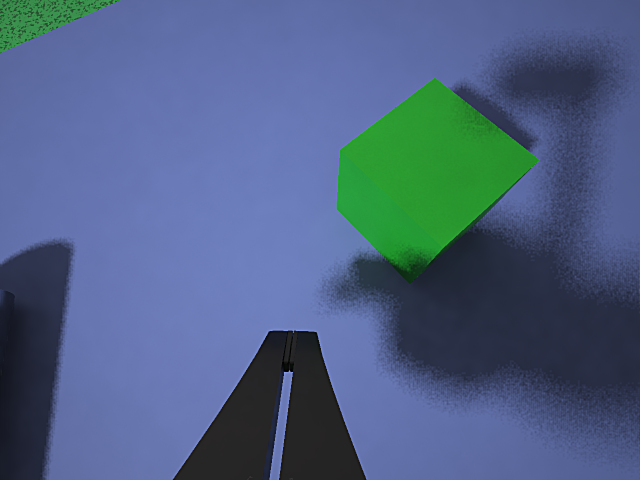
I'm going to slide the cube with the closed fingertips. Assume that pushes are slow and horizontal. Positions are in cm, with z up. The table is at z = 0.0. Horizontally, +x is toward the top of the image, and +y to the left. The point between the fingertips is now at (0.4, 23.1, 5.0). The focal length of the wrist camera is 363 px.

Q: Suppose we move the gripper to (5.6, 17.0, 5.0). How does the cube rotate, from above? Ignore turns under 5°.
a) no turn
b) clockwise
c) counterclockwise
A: c

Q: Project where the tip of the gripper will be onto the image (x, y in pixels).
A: (451, 197)
